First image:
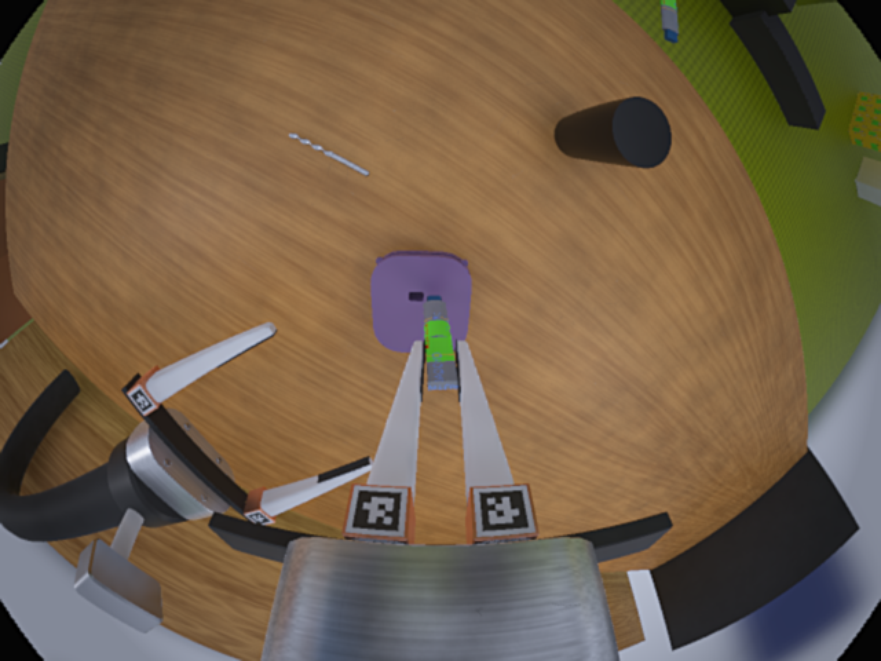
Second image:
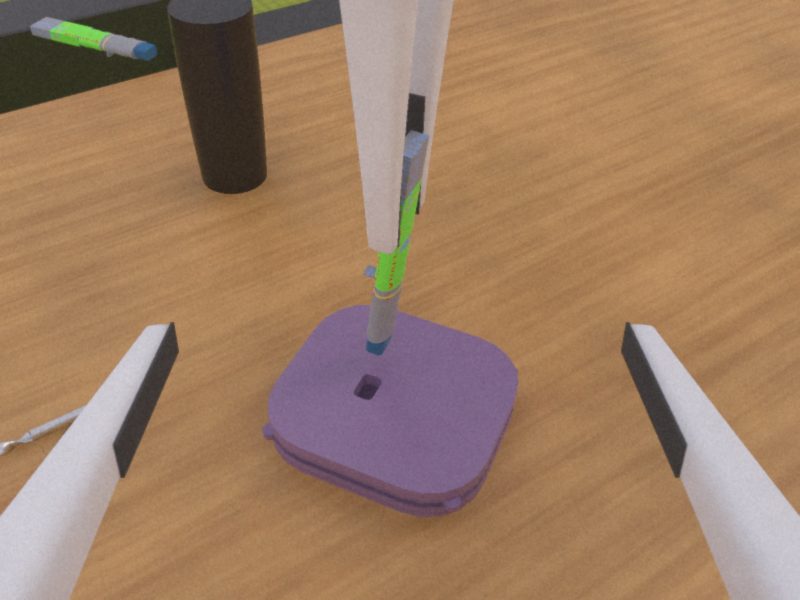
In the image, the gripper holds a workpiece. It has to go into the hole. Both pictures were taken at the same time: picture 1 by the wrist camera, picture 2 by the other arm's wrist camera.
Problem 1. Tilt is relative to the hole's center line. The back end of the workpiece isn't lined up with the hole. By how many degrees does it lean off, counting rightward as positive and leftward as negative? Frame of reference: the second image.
+6°

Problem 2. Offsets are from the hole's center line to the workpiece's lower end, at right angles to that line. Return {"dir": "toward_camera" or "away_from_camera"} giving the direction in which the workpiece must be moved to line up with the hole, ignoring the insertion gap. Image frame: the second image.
{"dir": "toward_camera"}

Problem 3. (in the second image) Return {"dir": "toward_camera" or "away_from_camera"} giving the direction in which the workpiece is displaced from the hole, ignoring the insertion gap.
{"dir": "away_from_camera"}

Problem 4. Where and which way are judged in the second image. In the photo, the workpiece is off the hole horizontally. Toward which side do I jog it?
The left side

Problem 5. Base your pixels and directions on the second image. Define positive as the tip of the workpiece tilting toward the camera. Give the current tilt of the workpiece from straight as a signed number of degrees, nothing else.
2

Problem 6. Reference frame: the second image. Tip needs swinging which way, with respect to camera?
Away from the camera.

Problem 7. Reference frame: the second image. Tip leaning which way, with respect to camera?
Toward the camera.
